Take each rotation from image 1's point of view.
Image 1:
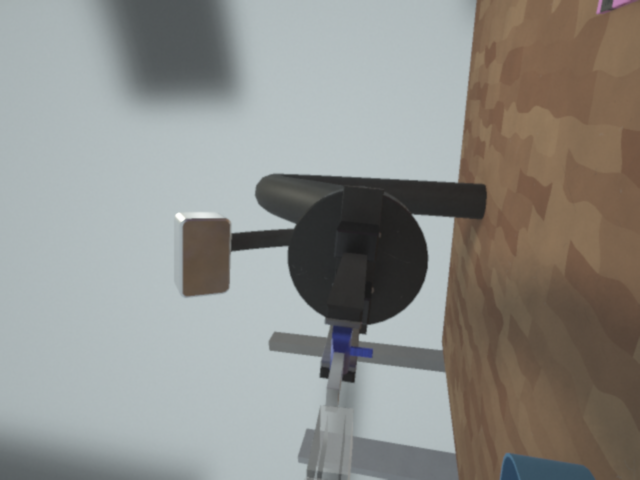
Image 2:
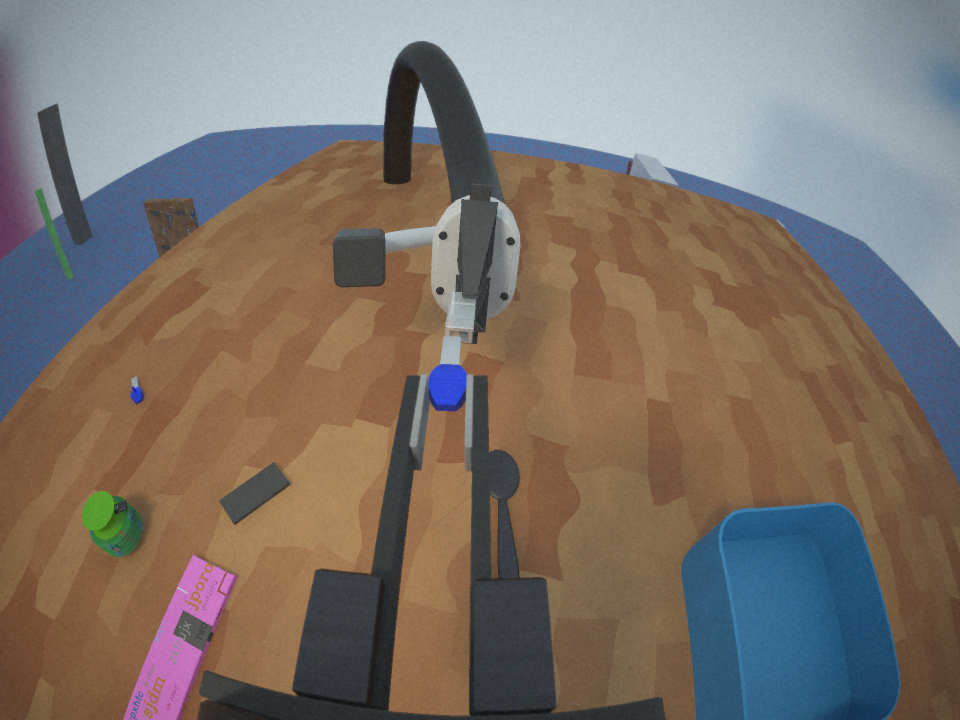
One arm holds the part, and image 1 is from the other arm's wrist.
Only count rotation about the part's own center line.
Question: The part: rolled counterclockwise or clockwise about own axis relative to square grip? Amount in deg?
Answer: counterclockwise, 2 degrees
